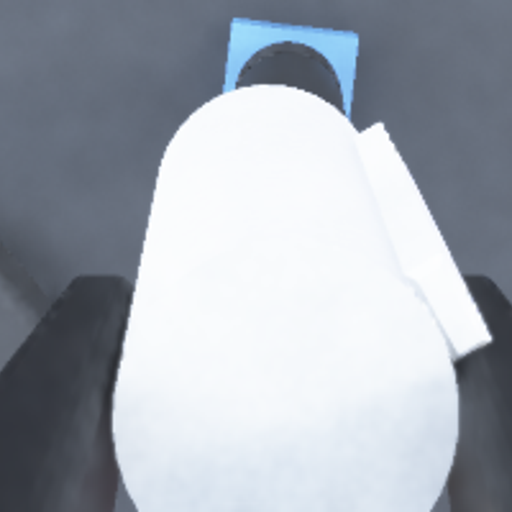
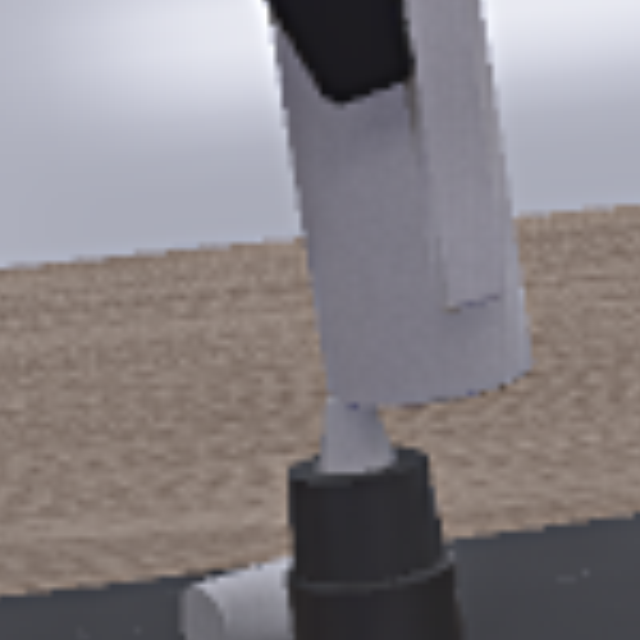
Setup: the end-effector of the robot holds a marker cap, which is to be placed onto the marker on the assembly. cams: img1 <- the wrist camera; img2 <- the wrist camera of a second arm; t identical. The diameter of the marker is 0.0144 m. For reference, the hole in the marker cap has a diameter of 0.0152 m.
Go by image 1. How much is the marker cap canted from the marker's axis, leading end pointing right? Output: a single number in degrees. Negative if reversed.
-2
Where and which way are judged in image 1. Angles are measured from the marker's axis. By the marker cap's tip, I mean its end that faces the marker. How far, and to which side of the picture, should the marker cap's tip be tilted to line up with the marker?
2° to the right
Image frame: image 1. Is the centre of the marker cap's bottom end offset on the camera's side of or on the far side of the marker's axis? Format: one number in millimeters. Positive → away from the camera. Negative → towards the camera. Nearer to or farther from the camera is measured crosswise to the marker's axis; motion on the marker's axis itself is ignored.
-7.5
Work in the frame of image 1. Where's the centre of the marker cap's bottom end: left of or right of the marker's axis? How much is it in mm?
Left, 2.2 mm
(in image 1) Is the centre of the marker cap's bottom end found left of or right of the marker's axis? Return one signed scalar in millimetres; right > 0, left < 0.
-2.2
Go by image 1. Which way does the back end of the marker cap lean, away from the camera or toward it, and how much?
Away from the camera, 2 degrees.
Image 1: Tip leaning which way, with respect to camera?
Toward the camera.
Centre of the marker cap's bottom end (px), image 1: (266, 195)
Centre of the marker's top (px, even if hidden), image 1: (291, 282)
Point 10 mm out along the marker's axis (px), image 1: (292, 323)
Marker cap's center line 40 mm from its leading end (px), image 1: (285, 400)
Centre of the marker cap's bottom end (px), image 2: (431, 379)
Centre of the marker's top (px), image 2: (348, 398)
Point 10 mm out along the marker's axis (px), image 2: (335, 291)
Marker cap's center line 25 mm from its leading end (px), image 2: (390, 110)
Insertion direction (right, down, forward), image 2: [0.11, 0.98, 0.15]
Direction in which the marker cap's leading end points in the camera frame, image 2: [0.14, 0.97, 0.18]
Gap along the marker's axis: 0.6 mm
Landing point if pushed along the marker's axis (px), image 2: (431, 385)
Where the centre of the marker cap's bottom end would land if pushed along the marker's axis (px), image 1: (266, 193)
